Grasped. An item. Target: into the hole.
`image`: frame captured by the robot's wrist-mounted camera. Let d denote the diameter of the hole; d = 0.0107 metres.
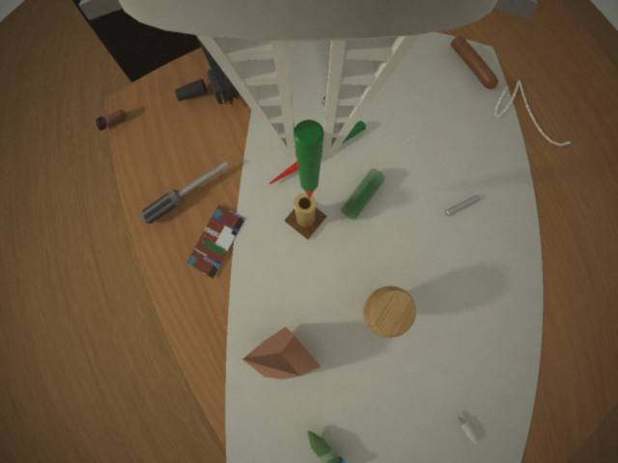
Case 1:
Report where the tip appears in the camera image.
[309, 197]
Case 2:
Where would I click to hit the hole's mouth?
[304, 203]
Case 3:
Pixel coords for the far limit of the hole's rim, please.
[304, 197]
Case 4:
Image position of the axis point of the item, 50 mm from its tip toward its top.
[309, 180]
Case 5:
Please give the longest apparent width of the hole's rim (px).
13 px
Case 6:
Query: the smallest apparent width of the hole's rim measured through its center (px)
12 px
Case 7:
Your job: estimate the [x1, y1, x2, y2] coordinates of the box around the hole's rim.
[298, 197, 311, 209]
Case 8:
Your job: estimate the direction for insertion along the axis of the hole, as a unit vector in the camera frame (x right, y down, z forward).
[0.00, 0.21, 0.98]
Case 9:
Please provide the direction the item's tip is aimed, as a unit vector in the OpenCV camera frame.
[0.00, 0.08, 1.00]
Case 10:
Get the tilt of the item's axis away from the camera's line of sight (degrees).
11°
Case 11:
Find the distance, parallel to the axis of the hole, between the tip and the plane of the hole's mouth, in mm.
Can't tell exactly at this size: about 5 to 30 mm. A closer look would help.
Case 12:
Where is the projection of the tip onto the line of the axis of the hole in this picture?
[304, 196]
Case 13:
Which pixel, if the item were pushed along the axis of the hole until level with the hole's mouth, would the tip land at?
[309, 203]
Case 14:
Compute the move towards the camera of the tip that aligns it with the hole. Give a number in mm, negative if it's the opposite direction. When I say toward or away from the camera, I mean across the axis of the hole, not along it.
-0.5
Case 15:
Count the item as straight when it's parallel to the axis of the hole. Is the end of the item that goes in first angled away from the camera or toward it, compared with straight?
away
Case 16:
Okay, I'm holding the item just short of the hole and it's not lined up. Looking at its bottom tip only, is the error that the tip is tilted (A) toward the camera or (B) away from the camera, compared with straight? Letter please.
B
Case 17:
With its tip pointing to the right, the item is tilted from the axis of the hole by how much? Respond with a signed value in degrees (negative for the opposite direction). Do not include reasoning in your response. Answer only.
0
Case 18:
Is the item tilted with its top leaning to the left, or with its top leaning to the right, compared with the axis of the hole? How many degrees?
0°
